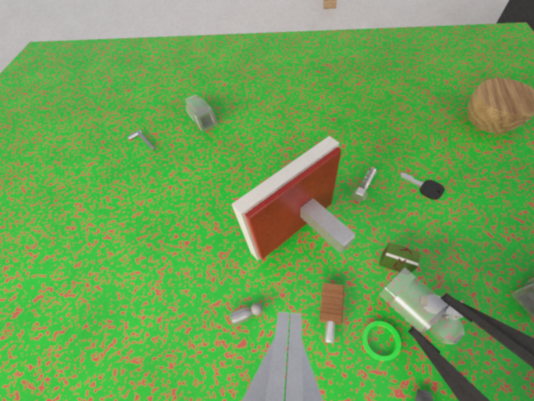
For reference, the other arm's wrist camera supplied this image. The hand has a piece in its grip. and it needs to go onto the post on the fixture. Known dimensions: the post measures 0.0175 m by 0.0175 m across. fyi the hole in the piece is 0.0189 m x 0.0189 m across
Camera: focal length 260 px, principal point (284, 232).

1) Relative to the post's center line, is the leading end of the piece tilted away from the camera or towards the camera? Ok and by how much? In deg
Away, 2°
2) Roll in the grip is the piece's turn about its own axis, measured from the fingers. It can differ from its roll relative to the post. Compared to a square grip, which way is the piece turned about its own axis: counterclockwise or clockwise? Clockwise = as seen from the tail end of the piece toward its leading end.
Clockwise
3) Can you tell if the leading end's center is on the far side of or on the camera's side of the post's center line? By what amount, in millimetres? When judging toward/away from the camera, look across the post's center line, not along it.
Unclear from this view: somewhere between 3 mm to the camera's side and 17 mm to the far side. A closer look or another angle would help.
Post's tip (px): (348, 244)
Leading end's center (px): (391, 281)
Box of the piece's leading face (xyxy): [378, 266, 405, 295]
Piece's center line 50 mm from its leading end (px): (440, 323)
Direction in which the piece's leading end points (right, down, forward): [-0.64, -0.63, 0.43]
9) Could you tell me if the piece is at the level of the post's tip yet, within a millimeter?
No
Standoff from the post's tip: 50 mm
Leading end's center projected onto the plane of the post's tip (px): (350, 245)
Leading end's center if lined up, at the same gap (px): (390, 282)
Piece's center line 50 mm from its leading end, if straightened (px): (439, 323)
